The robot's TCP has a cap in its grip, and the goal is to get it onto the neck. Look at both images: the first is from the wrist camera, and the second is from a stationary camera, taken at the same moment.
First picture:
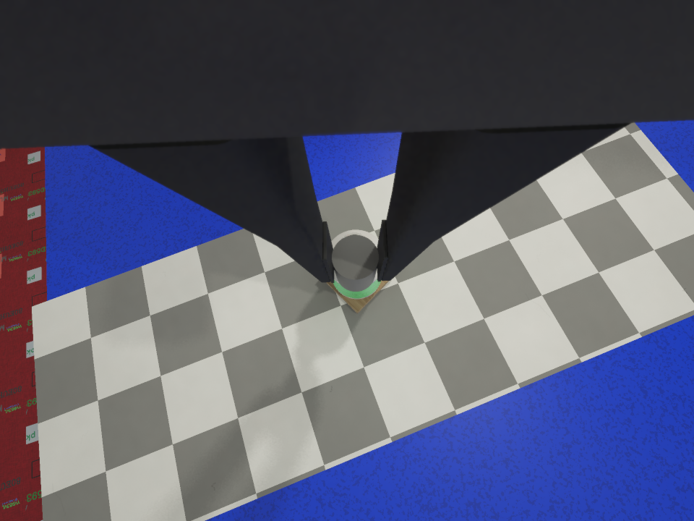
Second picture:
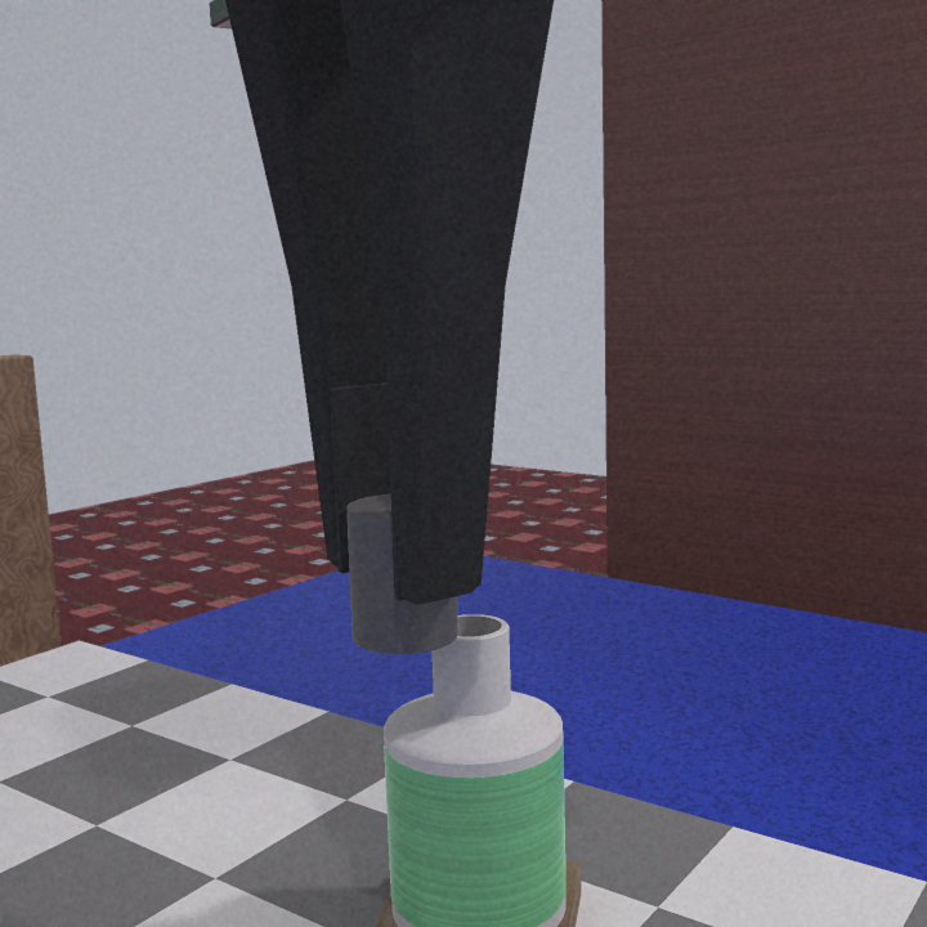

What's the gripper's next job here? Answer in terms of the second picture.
Move the cap 14.4 mm to the right and 9.4 mm away from the viewer. Then guide it straight on.
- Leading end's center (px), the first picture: (355, 272)
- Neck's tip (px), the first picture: (354, 245)
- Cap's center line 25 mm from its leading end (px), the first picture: (355, 259)
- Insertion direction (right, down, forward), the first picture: [0.06, 0.29, 0.96]
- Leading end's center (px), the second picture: (405, 635)
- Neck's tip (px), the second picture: (469, 626)
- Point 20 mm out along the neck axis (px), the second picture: (467, 540)
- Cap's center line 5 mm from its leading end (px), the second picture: (404, 613)
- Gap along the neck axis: 1.5 mm
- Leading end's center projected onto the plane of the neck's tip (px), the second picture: (405, 642)
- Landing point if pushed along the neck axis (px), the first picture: (355, 273)
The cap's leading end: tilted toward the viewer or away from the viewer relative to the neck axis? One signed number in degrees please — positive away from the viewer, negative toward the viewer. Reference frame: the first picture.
0
